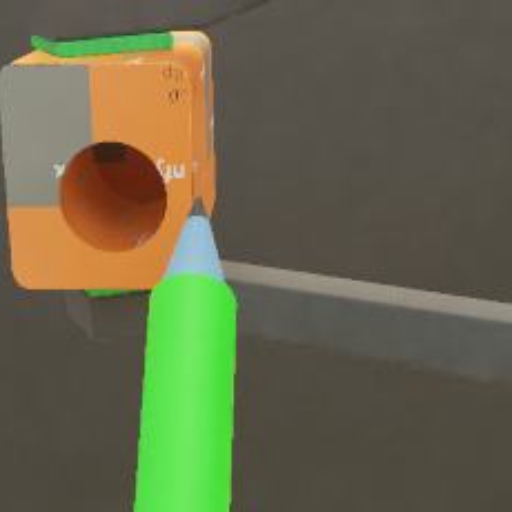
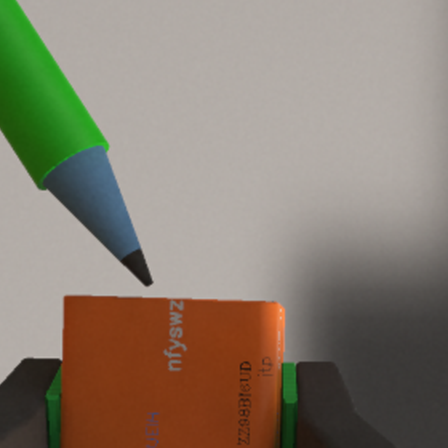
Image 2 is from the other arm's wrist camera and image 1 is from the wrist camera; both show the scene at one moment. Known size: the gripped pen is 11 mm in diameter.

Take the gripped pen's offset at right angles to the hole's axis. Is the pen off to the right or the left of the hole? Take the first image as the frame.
It's off to the right.
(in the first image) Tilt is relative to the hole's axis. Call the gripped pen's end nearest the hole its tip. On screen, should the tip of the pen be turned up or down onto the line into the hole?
down
